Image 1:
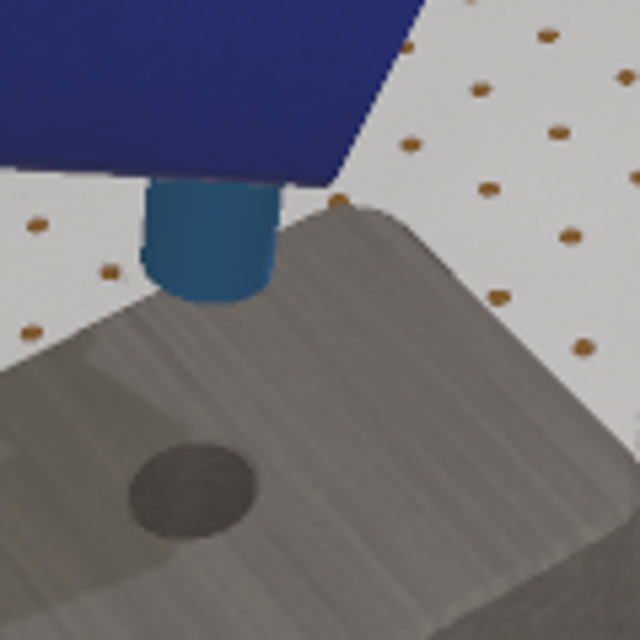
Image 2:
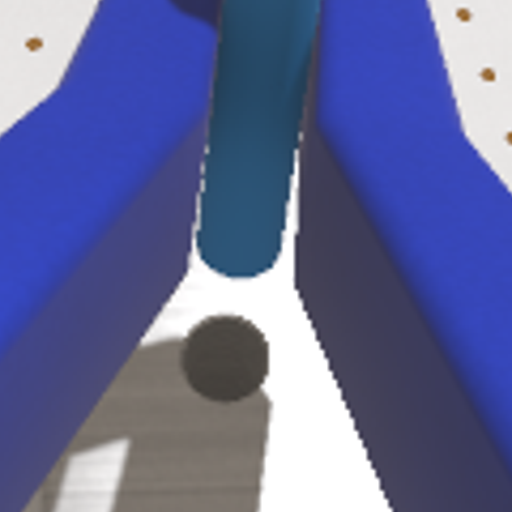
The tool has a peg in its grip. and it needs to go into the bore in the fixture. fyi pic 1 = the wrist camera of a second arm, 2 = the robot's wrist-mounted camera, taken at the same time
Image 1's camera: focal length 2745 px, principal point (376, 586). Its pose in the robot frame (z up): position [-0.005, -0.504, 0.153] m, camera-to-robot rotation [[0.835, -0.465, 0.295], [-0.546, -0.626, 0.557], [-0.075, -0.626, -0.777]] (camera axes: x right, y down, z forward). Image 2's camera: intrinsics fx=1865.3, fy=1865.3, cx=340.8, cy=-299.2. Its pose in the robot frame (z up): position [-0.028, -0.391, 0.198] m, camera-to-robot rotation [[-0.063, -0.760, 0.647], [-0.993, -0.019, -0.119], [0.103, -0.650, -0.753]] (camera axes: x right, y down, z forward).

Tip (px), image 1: (206, 261)
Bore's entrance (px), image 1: (191, 486)
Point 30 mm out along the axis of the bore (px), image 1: (118, 107)
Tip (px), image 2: (239, 243)
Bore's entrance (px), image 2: (225, 358)
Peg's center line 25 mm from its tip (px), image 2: (266, 40)
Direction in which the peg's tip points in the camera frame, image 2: [-0.12, 0.80, 0.59]
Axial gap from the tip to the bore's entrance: 17 mm
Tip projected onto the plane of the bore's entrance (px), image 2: (227, 322)
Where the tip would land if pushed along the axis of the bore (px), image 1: (241, 463)
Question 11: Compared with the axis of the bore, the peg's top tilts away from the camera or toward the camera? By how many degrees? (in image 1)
Away, 3.5 degrees
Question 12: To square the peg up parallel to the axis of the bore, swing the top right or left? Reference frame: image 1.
Left
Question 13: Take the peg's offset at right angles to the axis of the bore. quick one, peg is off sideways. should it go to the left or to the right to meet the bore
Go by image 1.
to the left
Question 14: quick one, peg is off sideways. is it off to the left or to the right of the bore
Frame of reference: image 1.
to the right
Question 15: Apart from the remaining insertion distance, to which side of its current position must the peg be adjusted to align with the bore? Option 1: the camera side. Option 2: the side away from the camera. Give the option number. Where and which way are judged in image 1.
1
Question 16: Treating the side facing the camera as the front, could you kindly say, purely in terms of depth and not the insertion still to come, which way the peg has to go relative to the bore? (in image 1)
Toward the front
